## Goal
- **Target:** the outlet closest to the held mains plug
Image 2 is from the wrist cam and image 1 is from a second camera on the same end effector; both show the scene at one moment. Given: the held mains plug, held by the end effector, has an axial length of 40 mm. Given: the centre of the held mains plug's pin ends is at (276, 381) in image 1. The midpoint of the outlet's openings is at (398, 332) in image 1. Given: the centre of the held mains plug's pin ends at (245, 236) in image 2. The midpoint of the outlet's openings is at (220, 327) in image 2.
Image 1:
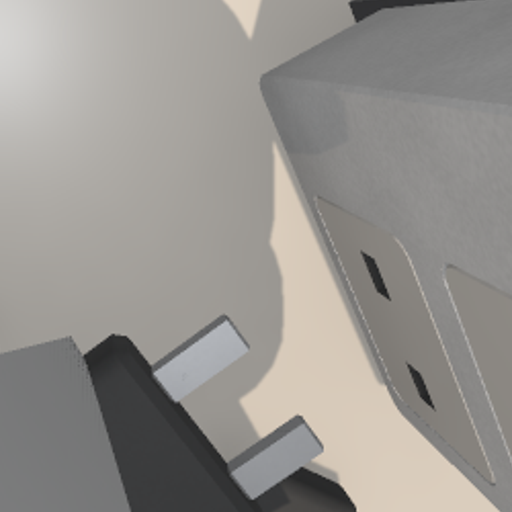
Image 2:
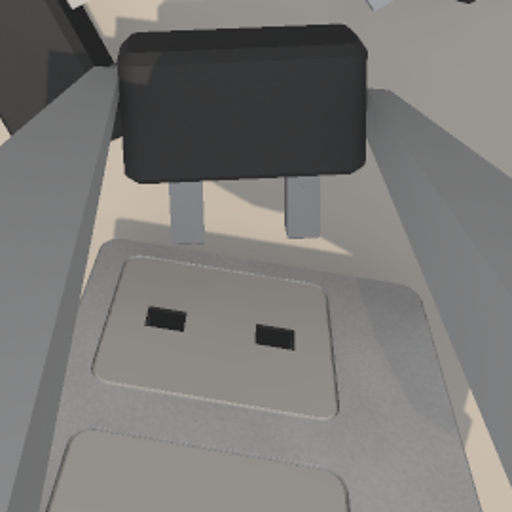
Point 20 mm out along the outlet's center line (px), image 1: (288, 389)
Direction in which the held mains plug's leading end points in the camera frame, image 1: [0.80, -0.59, -0.14]
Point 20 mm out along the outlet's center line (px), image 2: (233, 241)
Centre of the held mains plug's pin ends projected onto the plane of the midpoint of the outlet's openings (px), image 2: (230, 328)
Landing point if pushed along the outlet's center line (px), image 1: (393, 321)

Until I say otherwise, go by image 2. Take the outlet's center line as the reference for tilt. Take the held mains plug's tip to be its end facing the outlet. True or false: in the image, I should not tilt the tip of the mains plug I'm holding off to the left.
False

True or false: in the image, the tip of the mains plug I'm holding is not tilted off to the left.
True

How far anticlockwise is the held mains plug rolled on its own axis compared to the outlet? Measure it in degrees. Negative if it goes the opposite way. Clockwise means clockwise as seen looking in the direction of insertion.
7

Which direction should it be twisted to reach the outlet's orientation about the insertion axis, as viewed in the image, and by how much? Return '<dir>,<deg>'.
clockwise,7

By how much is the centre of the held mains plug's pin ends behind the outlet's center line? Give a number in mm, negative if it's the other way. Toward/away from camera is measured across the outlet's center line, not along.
0.3

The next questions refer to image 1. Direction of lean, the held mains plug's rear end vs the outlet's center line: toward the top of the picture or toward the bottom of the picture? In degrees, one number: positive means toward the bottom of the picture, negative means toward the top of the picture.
8

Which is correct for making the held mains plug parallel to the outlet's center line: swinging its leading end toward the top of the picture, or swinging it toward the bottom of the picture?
Down

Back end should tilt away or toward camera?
toward

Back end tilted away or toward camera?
away
